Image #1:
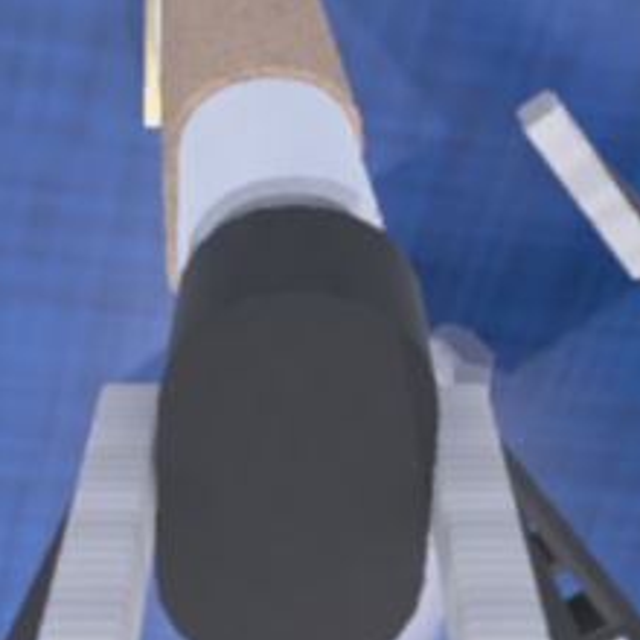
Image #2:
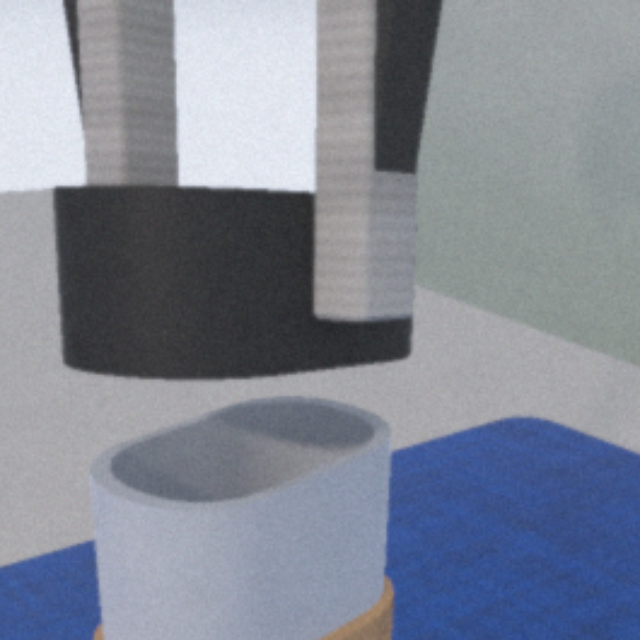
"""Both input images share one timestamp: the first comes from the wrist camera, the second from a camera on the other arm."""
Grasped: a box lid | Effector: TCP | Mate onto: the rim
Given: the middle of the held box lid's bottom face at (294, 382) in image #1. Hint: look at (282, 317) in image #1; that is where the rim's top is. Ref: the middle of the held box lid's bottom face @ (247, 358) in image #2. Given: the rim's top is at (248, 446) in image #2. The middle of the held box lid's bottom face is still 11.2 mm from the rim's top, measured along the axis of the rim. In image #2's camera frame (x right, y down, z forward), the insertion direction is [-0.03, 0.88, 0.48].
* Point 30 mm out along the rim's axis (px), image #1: (317, 517)
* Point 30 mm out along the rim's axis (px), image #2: (245, 193)
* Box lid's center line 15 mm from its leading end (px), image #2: (246, 226)
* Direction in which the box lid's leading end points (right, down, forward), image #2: [-0.02, 0.95, 0.30]
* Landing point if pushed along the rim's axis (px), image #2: (248, 446)
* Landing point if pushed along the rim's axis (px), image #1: (282, 317)
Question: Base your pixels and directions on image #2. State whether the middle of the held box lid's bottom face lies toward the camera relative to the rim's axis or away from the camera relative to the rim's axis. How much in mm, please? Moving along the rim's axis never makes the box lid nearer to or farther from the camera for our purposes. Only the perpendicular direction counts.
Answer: 0.0 mm
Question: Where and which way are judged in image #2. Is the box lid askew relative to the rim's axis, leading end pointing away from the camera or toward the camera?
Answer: Toward
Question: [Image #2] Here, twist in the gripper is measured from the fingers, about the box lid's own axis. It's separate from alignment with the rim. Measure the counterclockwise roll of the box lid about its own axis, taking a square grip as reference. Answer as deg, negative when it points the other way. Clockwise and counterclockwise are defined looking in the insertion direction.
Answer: -3
